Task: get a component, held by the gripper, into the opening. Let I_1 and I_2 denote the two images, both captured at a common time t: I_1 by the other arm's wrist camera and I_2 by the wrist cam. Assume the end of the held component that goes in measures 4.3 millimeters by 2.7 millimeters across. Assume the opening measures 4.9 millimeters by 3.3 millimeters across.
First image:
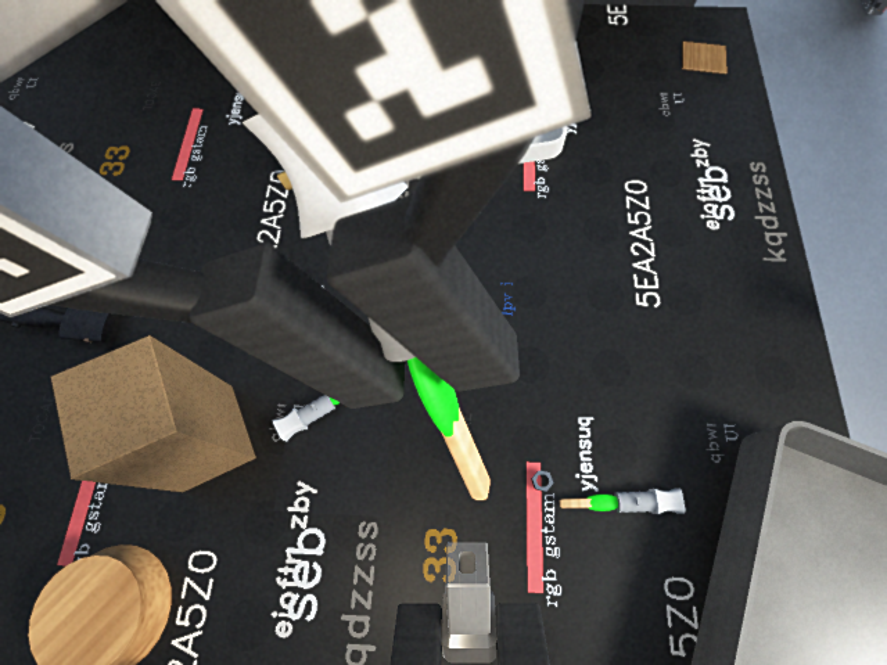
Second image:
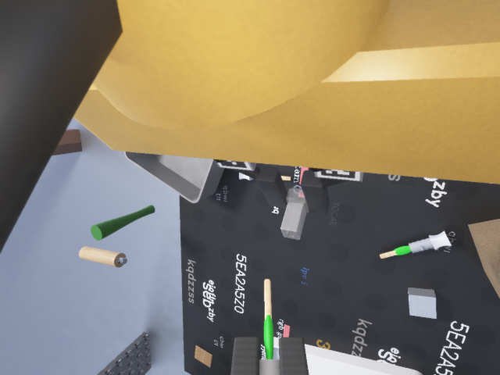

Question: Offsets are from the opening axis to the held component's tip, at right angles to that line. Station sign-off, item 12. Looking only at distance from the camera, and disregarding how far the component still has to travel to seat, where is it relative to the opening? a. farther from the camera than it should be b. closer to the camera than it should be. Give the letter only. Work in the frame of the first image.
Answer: b

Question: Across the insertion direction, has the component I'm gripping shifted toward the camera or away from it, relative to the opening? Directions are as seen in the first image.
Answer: It has shifted toward the camera.

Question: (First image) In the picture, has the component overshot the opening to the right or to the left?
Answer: It has overshot to the right.

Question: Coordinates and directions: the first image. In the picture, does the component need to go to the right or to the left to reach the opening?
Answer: It needs to go to the left.

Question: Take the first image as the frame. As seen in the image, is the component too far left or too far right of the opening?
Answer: Too far right

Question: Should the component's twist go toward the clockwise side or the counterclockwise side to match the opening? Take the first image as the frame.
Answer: counterclockwise

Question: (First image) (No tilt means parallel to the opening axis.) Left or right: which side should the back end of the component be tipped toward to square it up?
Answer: Right
